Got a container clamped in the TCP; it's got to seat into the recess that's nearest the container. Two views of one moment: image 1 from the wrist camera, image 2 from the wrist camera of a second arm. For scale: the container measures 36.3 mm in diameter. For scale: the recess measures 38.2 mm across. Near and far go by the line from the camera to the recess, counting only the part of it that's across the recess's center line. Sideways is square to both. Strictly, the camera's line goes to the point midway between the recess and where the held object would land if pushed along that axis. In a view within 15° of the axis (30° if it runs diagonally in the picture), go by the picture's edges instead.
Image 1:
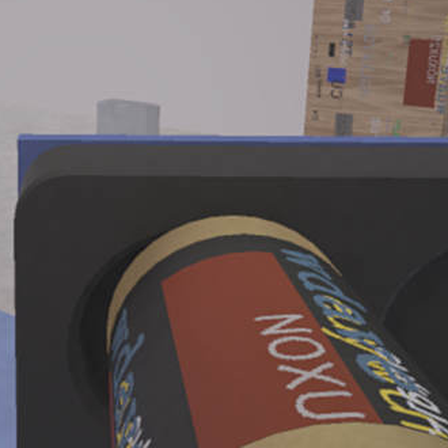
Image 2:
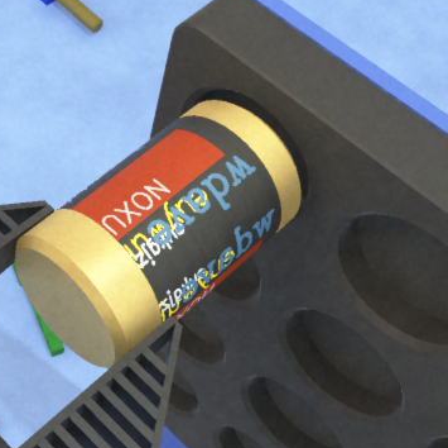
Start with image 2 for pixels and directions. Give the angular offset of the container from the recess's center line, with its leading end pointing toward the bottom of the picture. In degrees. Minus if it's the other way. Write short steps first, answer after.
Leading end at (245, 160)
50 mm back along its center line: (99, 278)
If it were straight, that would be at (102, 280)
The difference has a component of 3.2 px toward the top of the picture
At about 4.48 px/mm, that's 3.2 / 4.48 = 0.7 mm
Its tail end leans asin(0.7 / 50) = 1° that way, so its leading end points toward the bottom of the picture
=> 1
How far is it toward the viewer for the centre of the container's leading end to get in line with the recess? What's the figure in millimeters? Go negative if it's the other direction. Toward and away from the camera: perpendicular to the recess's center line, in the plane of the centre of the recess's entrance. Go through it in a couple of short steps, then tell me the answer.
Image 2: leading end at (245, 160), recess at (241, 157)
Image 1: leading end at (225, 323), recess at (195, 348)
Let g be the gap along the axis, d the offset away from image 2's camera, and s the offset downward in image 2
s ≈ 1.1 mm
In image 2 it looks -0.2 mm out along the axis: 0.82 g + 0.57 d = -0.2
In image 1 it looks 5.5 mm across the axis (right is positive): -0.58 d + 0.81 s = 5.5
Solving: g = 5.3 mm, d = -7.9 mm
=> -7.9
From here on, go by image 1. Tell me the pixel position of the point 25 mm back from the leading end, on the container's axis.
(266, 429)
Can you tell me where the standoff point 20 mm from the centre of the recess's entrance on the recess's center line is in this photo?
(219, 427)
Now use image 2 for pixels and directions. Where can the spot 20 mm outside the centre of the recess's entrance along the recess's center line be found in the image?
(190, 200)
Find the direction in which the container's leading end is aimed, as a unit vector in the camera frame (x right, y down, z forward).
[0.74, -0.55, 0.38]
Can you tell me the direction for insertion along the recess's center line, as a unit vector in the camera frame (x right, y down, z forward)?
[0.73, -0.56, 0.39]
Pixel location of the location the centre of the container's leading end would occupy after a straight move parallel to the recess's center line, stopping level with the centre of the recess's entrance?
(258, 148)
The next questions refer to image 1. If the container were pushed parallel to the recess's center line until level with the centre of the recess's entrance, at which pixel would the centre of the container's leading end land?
(218, 307)
